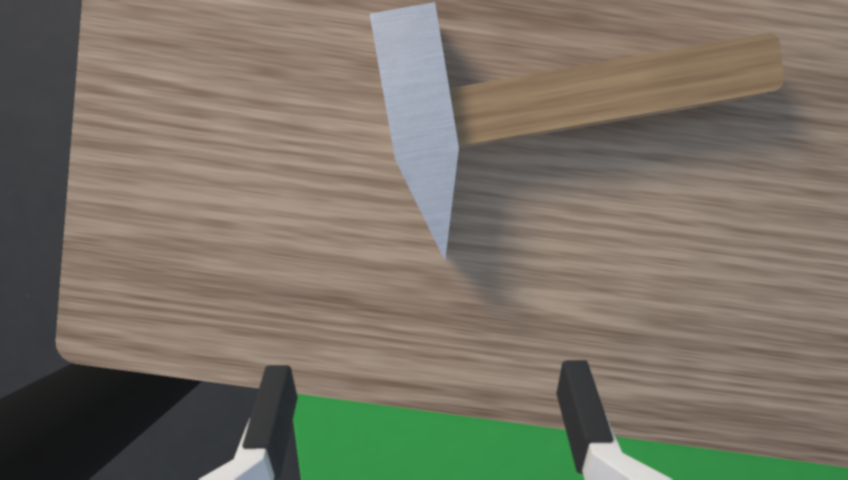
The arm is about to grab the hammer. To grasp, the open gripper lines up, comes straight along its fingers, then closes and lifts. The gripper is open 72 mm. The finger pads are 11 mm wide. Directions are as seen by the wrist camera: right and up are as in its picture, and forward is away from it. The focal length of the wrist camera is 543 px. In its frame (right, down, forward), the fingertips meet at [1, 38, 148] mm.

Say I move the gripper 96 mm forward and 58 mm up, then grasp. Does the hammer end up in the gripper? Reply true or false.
false

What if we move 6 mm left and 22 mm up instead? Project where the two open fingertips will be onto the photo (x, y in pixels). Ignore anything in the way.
[271, 301] and [535, 296]

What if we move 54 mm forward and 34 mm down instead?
[329, 435] and [522, 432]

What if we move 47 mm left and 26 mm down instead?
[121, 475] and [384, 470]

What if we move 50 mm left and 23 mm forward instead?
[153, 362] and [382, 358]

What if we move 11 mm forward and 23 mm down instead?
[303, 451] and [549, 447]

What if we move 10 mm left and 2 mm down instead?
[256, 389] and [520, 385]

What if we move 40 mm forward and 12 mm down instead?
[322, 384] and [529, 381]
